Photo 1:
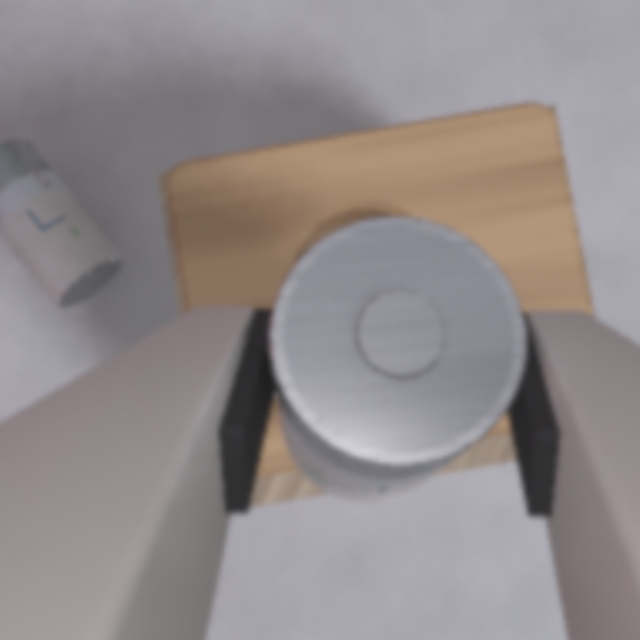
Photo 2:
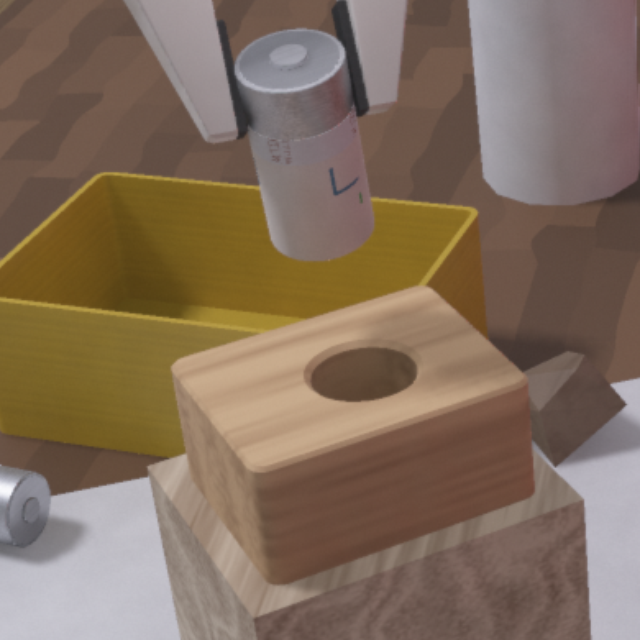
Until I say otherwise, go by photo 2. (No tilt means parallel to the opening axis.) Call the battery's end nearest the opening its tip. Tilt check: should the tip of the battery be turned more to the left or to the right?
left
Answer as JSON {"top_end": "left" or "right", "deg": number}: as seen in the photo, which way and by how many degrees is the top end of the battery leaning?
{"top_end": "left", "deg": 3}
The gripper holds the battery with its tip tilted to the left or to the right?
The tip is tilted to the right.
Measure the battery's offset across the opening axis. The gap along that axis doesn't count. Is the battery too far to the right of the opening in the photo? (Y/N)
N
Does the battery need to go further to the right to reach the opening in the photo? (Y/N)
Y
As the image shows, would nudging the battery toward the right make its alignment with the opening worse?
No
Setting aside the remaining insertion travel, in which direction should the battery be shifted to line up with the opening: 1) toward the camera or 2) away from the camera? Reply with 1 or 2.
1
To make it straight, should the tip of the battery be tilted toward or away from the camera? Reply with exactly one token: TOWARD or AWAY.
TOWARD
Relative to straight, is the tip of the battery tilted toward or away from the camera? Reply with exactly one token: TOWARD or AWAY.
AWAY
